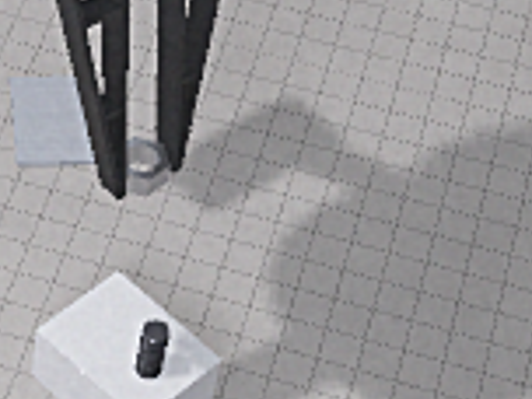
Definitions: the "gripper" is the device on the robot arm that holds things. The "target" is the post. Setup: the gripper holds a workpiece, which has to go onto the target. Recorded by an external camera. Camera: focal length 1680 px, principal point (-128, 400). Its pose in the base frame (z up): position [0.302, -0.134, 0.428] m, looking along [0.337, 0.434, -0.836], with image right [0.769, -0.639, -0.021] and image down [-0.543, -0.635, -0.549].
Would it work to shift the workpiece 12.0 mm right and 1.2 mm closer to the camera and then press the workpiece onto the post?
Yes. It's already straight, so go ahead.
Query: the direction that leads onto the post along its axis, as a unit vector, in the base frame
[0.00, 0.00, -1.00]
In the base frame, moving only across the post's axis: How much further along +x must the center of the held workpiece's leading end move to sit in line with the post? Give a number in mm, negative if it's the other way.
6.2
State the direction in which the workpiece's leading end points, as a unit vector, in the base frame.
[0.00, 0.00, -1.00]
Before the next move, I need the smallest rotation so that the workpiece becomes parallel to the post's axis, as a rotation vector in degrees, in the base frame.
[0, 0, 0]
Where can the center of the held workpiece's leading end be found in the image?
(138, 176)
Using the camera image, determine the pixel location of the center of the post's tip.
(156, 329)
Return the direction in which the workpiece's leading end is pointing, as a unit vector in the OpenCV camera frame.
[0.02, 0.55, 0.83]
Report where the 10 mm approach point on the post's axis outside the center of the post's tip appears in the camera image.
(160, 308)
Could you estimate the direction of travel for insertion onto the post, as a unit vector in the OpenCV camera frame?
[0.02, 0.55, 0.84]
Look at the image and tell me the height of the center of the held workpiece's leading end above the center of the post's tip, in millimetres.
61.0
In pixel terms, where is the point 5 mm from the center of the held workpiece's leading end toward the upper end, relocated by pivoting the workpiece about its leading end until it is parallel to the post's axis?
(140, 162)
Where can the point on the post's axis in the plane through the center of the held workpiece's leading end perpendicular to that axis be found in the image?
(185, 187)
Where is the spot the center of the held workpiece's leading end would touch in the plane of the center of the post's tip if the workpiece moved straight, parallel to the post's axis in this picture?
(114, 319)
